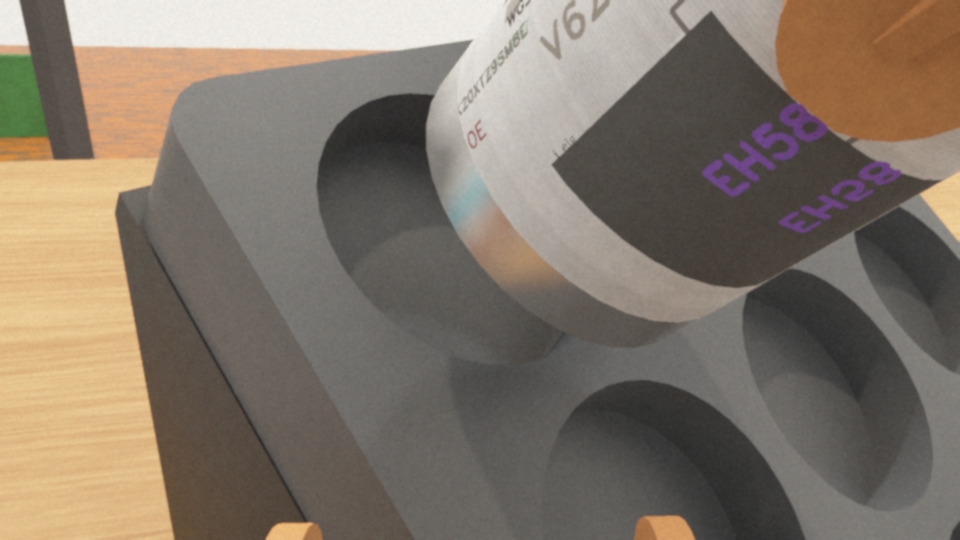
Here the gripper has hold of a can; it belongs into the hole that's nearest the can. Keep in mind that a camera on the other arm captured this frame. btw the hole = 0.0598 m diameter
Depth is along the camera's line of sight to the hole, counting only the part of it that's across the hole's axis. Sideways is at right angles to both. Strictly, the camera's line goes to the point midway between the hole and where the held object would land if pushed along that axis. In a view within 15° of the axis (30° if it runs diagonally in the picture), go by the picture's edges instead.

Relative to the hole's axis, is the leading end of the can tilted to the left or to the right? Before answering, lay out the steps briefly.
Leading end at (569, 197)
30 mm back along its center line: (694, 86)
If it were straight, that would be at (686, 81)
The difference has a component of 9.3 px to the right
At about 6.93 px/mm, that's 9.3 / 6.93 = 1.3 mm
Its tail end leans asin(1.3 / 30) = 2° that way, so its leading end points to the left
Answer: Left
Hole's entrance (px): (470, 217)
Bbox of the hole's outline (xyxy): [317, 93, 599, 364]
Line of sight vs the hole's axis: 45°
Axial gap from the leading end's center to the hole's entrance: 17.6 mm
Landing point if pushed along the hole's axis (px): (517, 248)
